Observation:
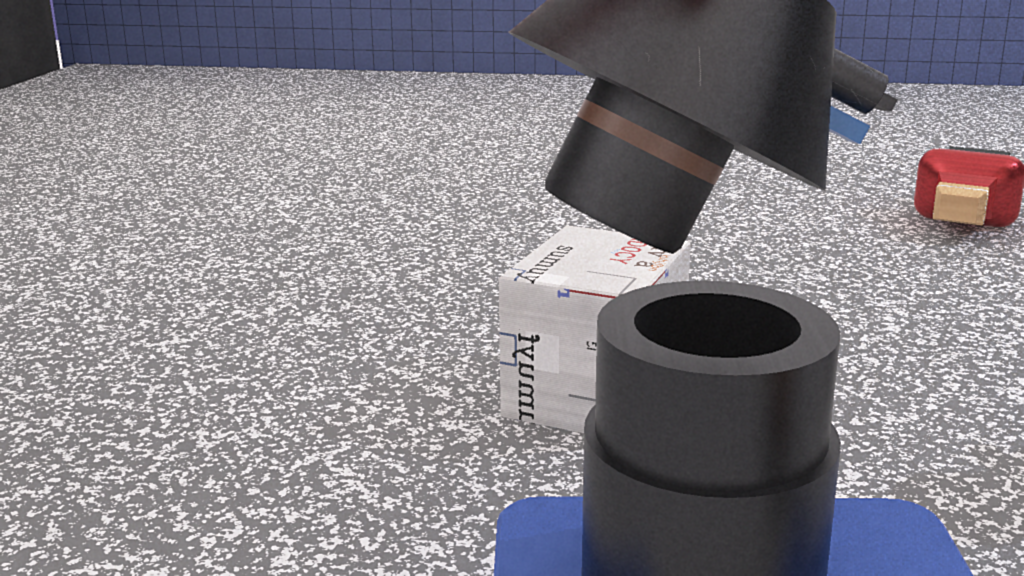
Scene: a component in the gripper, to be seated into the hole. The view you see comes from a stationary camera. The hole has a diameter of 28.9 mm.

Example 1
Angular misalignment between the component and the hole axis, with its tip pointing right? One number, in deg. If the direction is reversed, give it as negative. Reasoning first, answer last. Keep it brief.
Tip at (609, 220)
30 mm back along its center line: (693, 57)
If it were straight, that would be at (613, 40)
The difference has a component of 79.5 px right
At about 6.24 px/mm, that's 79.5 / 6.24 = 12.7 mm
Its top leans asin(12.7 / 30) = 25° that way, so its tip points left
Answer: -25
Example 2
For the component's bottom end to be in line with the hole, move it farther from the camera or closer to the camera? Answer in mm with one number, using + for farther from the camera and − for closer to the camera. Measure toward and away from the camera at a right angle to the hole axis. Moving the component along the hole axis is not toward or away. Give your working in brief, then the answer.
Tip at (609, 220), hole at (716, 323)
Gap along the axis ≈ 19.4 mm
Pushed straight in, it lands at (607, 326)
Its miss has a component of 7.7 px closer to the camera
Scale that way ≈ 2.24 px/mm
Offset = 7.7 / 2.24 = 3.4 mm
Answer: 3.4
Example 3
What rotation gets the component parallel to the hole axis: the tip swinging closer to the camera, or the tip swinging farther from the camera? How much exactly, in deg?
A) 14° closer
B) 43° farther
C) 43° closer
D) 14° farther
D
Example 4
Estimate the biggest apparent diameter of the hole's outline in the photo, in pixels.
167 px
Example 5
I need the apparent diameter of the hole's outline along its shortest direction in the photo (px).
64 px
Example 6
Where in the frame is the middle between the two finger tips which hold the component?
(751, 5)
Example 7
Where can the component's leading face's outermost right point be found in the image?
(674, 253)
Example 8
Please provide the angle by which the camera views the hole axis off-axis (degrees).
67°
